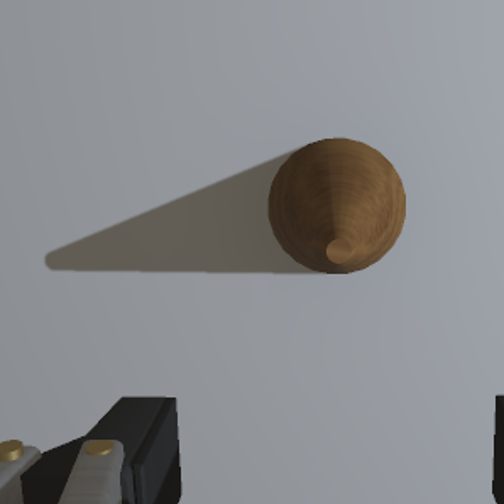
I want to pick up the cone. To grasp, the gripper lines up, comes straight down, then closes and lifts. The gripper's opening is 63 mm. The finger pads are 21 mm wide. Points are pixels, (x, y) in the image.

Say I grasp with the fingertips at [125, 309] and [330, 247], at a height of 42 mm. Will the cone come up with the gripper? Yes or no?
No
